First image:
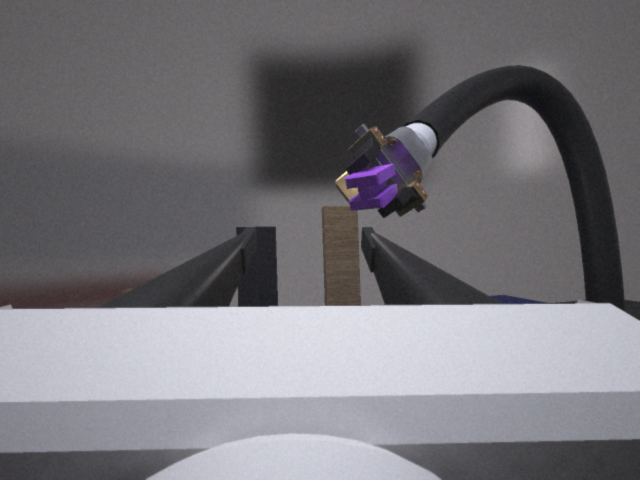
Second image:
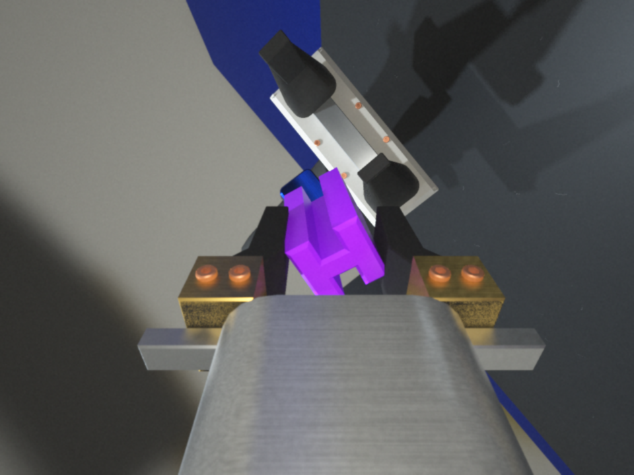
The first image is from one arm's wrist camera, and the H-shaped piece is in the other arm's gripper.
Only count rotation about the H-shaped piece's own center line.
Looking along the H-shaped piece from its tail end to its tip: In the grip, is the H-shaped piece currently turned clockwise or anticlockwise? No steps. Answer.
Anticlockwise

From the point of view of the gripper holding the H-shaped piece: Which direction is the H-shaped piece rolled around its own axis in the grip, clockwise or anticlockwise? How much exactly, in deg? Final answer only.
Anticlockwise, 28.5°

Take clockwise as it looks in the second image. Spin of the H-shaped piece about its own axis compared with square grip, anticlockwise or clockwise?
Anticlockwise

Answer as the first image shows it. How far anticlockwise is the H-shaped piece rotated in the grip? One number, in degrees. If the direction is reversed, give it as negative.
-28.5
